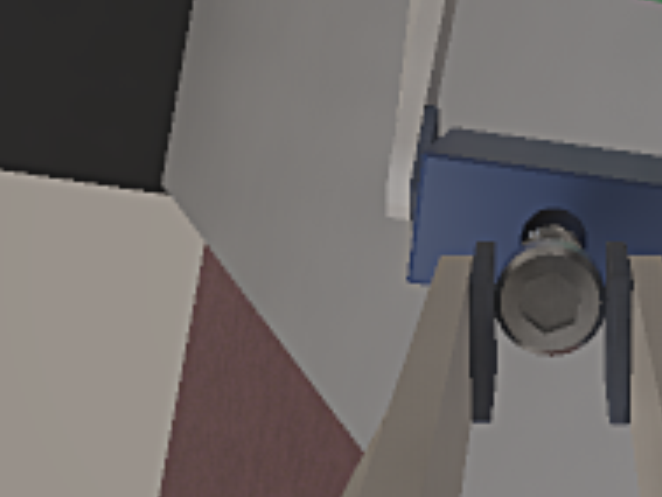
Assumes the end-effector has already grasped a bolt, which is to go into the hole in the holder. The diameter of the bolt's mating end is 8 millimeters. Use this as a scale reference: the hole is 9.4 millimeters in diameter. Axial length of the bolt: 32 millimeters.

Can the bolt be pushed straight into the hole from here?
Yes. It's lined up and straight, so slide it straight in.
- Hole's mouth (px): (553, 240)
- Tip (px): (551, 253)
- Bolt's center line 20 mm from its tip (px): (550, 282)
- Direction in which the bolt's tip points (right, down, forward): [0.12, -0.18, 0.98]
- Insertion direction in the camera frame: [0.13, -0.18, 0.97]

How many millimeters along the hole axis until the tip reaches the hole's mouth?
Hard to tell from nearly end-on: probably 0 to 18 mm. A look from the side would help.
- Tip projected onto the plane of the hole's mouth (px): (553, 240)
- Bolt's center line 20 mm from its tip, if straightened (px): (548, 282)
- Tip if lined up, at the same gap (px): (552, 254)
